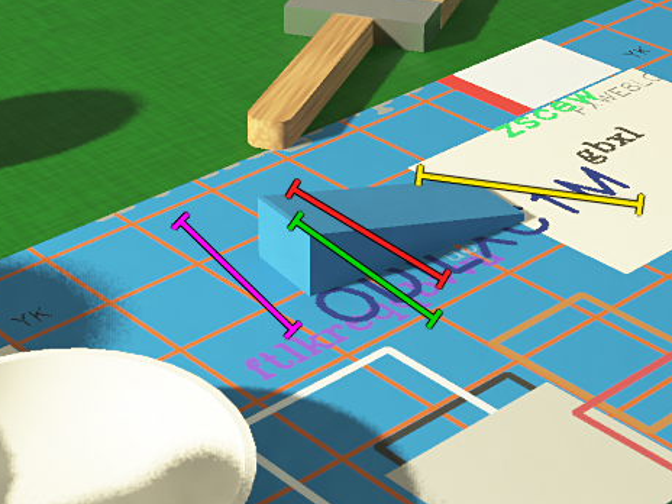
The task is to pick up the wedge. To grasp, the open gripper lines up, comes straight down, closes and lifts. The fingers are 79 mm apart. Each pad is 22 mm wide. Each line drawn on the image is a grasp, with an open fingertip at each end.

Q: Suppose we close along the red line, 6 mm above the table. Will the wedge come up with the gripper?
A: Yes
